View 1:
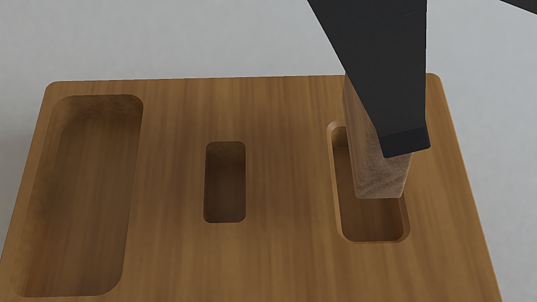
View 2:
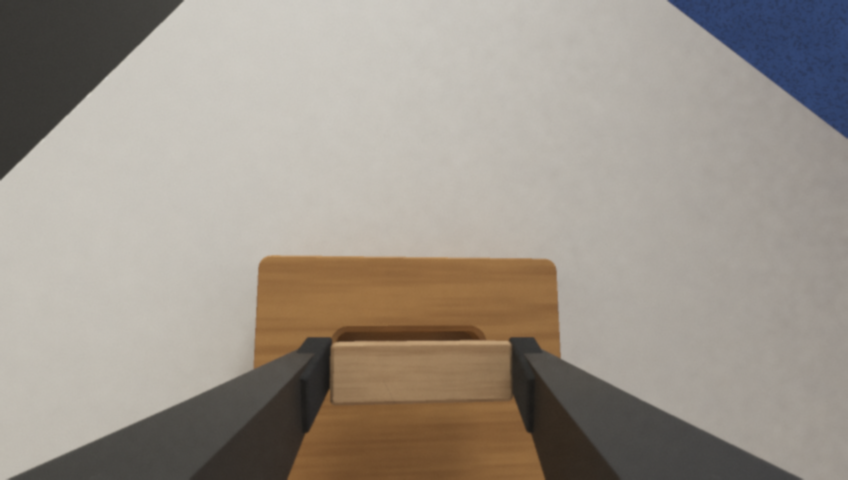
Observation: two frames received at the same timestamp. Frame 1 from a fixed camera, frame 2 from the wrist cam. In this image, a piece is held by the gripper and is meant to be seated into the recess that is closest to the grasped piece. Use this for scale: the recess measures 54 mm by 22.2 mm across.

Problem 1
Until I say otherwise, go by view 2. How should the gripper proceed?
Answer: It's lined up and straight, so slide it straight in.
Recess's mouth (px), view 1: (365, 176)
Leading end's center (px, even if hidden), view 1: (369, 145)
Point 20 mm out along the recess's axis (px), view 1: (372, 143)
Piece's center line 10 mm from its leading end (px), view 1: (373, 126)
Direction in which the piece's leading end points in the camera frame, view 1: [0.00, 0.62, 0.78]
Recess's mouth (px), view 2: (409, 361)
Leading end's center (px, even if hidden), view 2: (409, 364)
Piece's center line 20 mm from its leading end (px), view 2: (415, 368)
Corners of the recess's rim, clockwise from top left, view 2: (335, 331), (481, 330), (482, 391), (334, 394)
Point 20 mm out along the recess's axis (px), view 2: (415, 364)
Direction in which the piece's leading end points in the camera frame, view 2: [-0.13, 0.17, 0.98]
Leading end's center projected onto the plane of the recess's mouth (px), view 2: (405, 362)
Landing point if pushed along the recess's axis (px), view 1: (364, 172)
